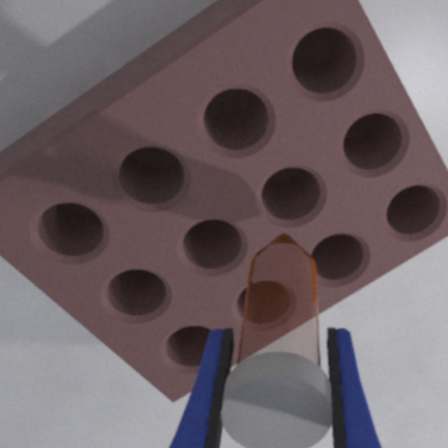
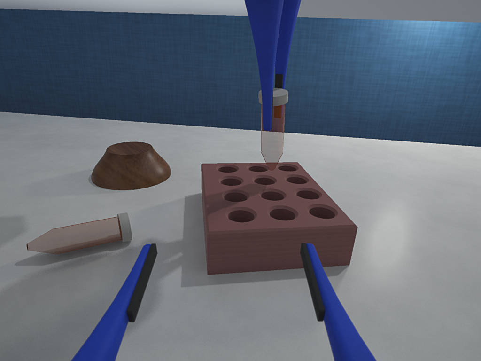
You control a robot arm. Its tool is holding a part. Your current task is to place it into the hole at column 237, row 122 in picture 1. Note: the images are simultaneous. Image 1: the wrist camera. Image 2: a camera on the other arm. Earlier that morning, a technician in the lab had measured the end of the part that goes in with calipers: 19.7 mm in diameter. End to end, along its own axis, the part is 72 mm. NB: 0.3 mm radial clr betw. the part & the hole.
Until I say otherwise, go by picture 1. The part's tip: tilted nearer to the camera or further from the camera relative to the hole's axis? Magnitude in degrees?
Further, 2°
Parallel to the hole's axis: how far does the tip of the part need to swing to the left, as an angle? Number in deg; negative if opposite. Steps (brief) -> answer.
Tip at (284, 239)
50 mm back along its center line: (279, 346)
If it were straight, that would be at (316, 344)
The difference has a component of 35.3 px to the left
At about 4.08 px/mm, that's 35.3 / 4.08 = 8.7 mm
Its tail end leans asin(8.7 / 50) = 10° that way, so its tip points to the right
Answer: 10
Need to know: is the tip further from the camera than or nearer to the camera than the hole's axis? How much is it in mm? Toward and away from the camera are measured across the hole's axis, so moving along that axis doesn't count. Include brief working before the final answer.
Picture 1: tip at (284, 239), hole at (237, 122)
Picture 2: tip at (271, 169), hole at (231, 180)
Let g be the gap along the axis, d the offset away from picture 1's camera, and s the offset to the right in picture 1
s ≈ 4.2 mm
In picture 1 it looks 39.8 mm out along the axis: 0.35 g + 0.94 d - 0.03 s = 39.8
In picture 2 it looks 11.6 mm out along the axis: 0.92 g - 0.08 d + 0.39 s = 11.6
Solving: g = 14.1 mm, d = 37.2 mm
Answer: Further, 37.2 mm
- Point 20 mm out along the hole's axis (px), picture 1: (243, 146)
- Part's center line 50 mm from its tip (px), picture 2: (272, 118)
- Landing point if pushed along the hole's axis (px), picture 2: (270, 183)
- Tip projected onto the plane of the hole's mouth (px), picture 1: (277, 218)
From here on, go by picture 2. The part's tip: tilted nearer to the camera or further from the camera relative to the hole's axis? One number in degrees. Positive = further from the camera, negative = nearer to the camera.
10
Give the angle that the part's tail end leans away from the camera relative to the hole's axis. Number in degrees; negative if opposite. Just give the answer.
-10
